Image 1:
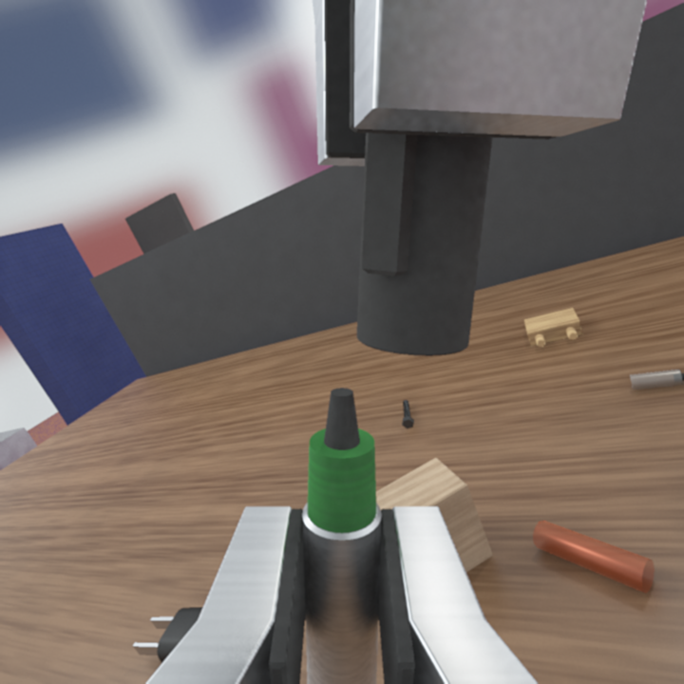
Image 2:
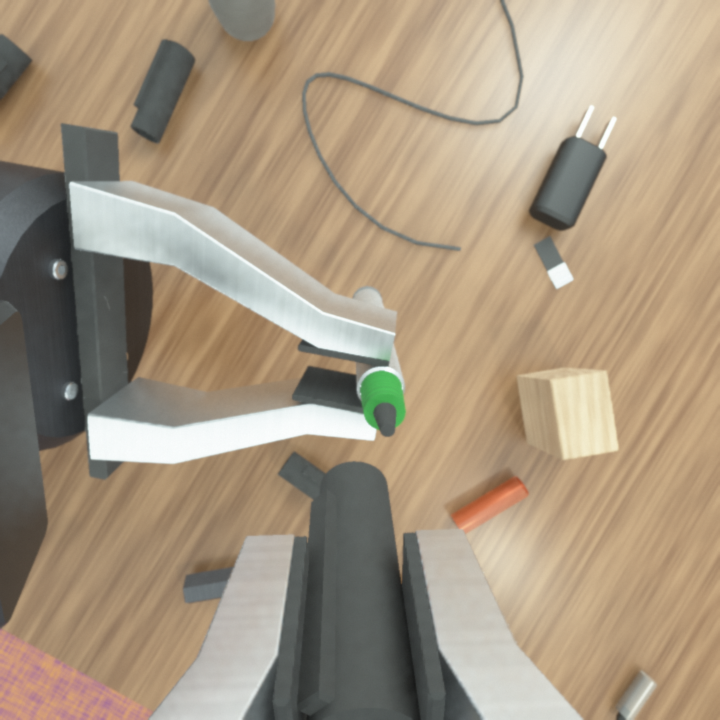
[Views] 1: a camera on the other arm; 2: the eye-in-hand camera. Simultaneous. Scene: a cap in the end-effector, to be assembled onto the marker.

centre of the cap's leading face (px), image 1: (411, 341)
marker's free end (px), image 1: (341, 391)
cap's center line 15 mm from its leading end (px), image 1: (421, 218)
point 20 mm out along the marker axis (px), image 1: (341, 253)
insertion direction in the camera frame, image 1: [0.00, 0.96, 0.27]
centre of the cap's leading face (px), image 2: (353, 487)
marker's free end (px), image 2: (387, 430)
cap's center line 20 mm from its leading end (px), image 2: (357, 568)
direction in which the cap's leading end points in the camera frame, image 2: [-0.04, -0.42, 0.90]
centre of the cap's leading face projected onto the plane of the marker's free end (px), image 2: (353, 460)
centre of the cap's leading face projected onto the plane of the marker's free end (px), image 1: (408, 409)

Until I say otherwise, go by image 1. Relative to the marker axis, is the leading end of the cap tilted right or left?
left

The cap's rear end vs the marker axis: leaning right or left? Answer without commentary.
right

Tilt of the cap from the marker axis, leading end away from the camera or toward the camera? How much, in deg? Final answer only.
1.2° toward

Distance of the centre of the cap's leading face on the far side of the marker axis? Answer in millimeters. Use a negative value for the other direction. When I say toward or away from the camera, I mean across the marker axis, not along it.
-5.6

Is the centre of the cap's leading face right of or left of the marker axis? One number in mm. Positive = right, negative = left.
+9.3

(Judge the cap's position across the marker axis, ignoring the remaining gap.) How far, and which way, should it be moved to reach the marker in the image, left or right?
9.3 mm left

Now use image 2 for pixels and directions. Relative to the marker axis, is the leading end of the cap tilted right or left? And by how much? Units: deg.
0.5° left

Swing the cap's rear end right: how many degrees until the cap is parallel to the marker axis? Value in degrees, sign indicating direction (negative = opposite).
-0.5

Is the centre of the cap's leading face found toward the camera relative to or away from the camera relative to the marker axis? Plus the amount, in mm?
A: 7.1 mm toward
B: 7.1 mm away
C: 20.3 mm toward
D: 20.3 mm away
B
